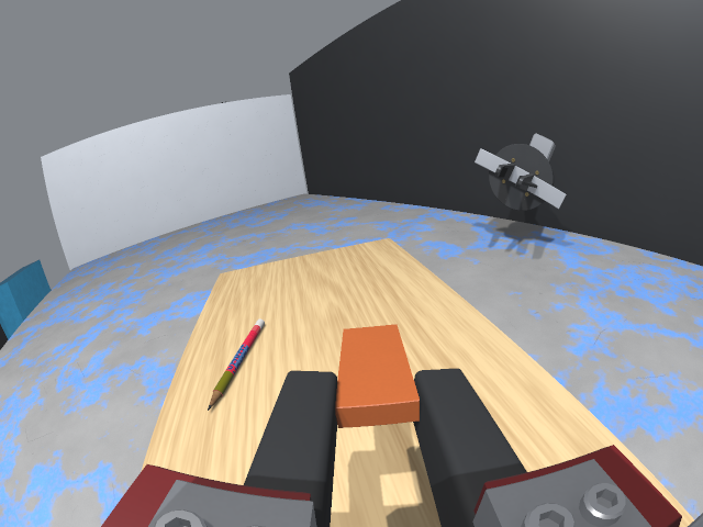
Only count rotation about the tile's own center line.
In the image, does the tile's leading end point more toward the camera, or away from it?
away
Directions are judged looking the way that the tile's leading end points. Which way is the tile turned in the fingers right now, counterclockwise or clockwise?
counterclockwise
